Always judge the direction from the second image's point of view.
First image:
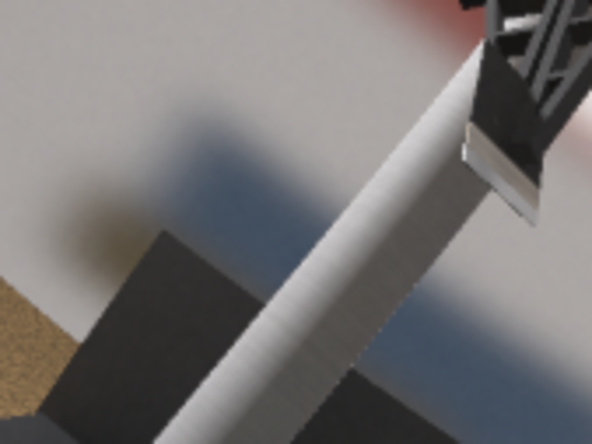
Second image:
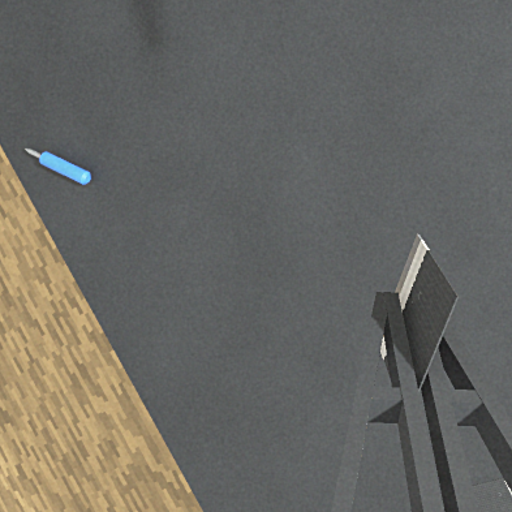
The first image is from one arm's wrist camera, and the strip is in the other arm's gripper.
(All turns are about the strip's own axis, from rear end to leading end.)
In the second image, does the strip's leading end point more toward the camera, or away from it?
Away

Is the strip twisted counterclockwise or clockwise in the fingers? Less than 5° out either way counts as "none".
Clockwise
